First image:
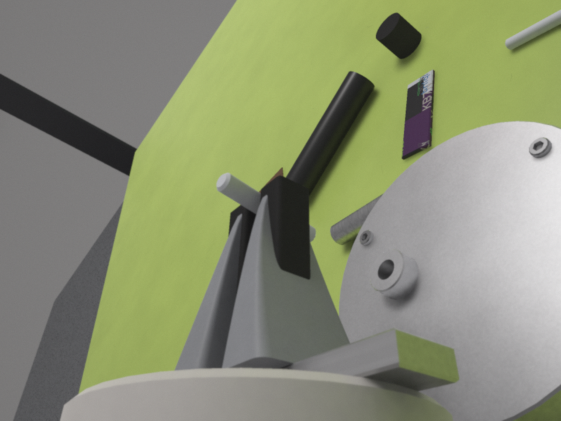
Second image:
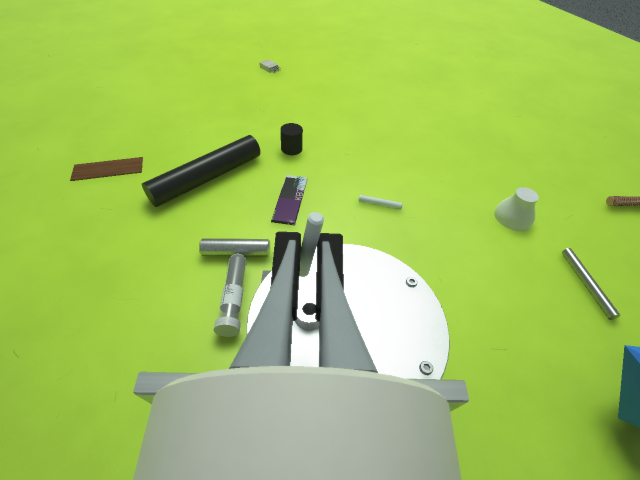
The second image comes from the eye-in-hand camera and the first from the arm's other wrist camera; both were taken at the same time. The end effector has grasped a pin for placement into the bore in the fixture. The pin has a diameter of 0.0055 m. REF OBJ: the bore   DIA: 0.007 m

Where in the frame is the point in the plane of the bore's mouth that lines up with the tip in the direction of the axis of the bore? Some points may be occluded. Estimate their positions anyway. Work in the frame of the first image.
[377, 273]
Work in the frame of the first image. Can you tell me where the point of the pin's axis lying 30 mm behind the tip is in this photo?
[235, 189]
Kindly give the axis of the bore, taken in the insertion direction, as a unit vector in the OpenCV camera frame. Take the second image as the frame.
[-0.04, 0.66, 0.75]
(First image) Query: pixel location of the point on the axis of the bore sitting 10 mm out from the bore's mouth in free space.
[363, 256]
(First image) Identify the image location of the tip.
[310, 236]
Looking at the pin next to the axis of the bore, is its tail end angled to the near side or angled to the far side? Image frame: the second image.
Near side
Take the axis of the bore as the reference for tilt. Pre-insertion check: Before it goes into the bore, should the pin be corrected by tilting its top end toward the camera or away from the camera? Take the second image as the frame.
Its top end should be tilted 4° away from the camera.
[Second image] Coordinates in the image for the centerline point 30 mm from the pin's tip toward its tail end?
[314, 226]
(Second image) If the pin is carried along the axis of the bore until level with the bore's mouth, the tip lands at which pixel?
[301, 308]
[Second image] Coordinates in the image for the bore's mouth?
[309, 308]
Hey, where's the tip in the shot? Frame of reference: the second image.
[302, 272]
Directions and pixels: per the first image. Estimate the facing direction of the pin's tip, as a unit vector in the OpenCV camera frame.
[0.70, 0.46, 0.55]
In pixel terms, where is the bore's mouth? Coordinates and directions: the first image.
[385, 269]
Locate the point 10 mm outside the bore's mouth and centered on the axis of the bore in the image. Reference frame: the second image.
[310, 297]
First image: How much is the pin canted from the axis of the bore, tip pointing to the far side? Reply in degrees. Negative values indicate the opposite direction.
8
